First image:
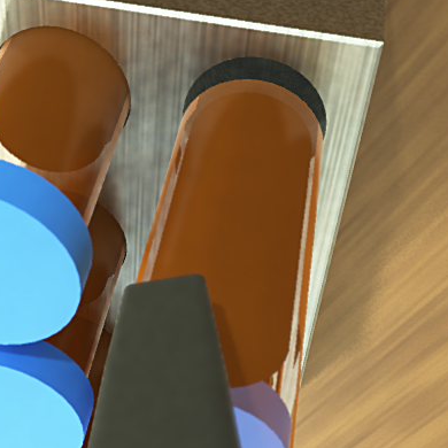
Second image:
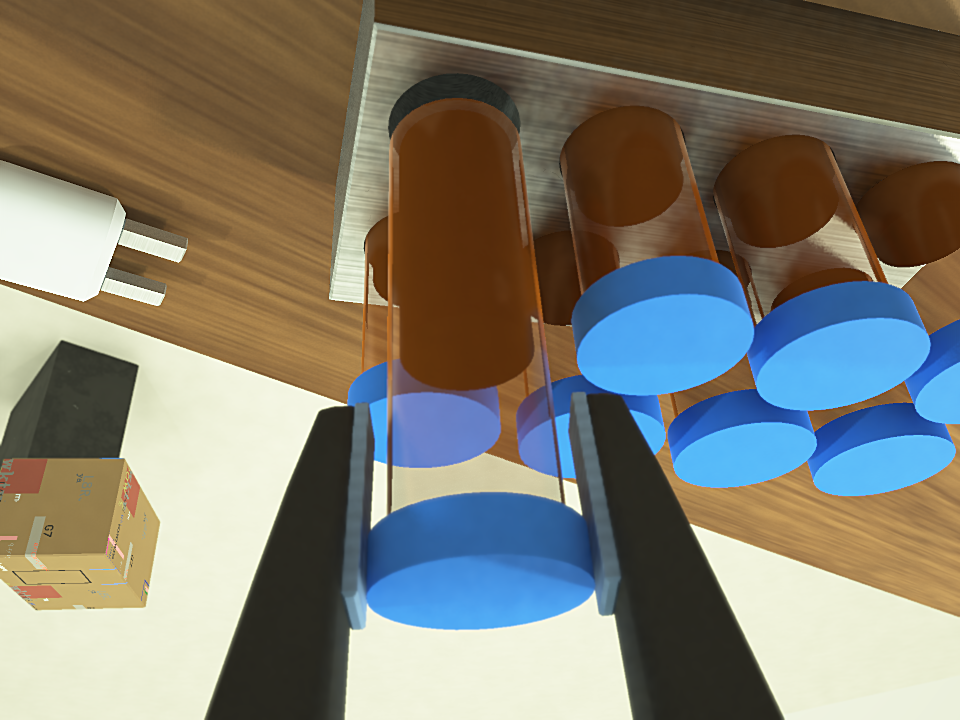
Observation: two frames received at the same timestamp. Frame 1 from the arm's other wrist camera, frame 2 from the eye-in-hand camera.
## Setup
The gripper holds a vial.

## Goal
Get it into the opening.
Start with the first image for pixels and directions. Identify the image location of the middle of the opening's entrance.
[254, 122]
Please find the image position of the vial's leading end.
[251, 139]
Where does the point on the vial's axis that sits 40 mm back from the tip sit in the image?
[219, 305]
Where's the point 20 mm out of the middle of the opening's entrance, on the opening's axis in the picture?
[240, 193]
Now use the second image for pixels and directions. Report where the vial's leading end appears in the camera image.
[455, 148]
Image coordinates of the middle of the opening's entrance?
[454, 129]
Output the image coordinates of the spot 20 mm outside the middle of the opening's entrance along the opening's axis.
[458, 205]
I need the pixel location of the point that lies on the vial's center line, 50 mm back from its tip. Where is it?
[468, 374]
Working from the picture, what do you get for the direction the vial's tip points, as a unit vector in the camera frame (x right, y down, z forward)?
[-0.06, -0.83, 0.56]
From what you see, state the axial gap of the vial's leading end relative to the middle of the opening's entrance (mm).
5.5 mm
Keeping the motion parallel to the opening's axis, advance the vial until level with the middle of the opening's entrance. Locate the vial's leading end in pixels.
[454, 128]
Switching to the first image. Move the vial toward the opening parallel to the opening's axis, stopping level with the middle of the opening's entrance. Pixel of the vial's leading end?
[254, 121]
